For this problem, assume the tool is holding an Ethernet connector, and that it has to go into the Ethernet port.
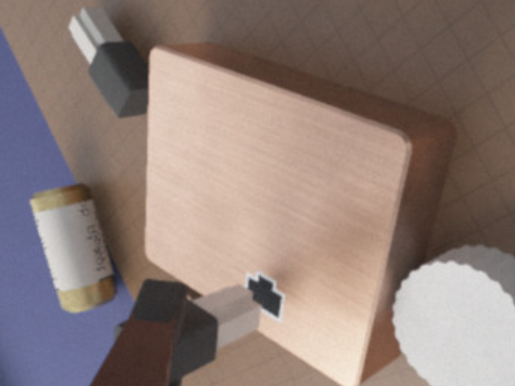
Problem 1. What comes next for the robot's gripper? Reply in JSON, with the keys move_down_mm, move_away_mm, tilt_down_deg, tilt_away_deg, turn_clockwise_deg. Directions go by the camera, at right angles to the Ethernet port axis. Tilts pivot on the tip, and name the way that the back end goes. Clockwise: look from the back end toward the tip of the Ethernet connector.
{"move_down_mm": 0.1, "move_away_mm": 0.0, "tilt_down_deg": 0, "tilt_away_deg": 0, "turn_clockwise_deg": 0}

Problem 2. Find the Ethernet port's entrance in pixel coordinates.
(263,297)

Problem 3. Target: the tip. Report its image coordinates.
(244,306)

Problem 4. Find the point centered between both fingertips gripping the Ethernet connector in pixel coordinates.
(163,335)

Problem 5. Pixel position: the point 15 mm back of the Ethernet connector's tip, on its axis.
(198,327)

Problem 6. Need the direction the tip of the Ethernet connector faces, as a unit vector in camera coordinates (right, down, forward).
[0.66, -0.28, 0.70]

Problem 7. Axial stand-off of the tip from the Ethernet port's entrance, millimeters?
7.0 mm

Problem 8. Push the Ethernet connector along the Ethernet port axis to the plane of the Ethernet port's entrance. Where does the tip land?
(263,297)

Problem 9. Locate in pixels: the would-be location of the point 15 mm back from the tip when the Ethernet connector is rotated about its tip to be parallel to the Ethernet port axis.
(198,327)

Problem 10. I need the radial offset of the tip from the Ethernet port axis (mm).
0.1 mm
